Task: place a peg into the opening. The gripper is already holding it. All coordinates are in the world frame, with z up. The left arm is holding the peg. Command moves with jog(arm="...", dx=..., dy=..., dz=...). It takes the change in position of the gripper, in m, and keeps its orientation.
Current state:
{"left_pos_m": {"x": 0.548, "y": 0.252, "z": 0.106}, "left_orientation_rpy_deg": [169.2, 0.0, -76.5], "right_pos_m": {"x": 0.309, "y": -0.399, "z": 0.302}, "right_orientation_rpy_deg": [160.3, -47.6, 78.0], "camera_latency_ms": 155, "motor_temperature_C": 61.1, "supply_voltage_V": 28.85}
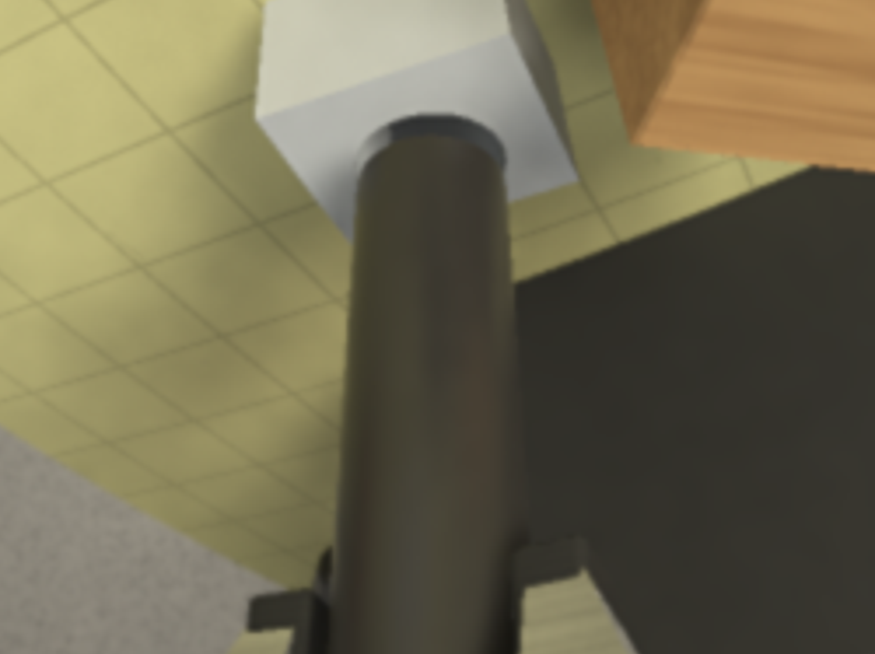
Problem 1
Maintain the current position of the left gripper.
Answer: jog(arm="left", dx=0.000, dy=0.000, dz=0.000)
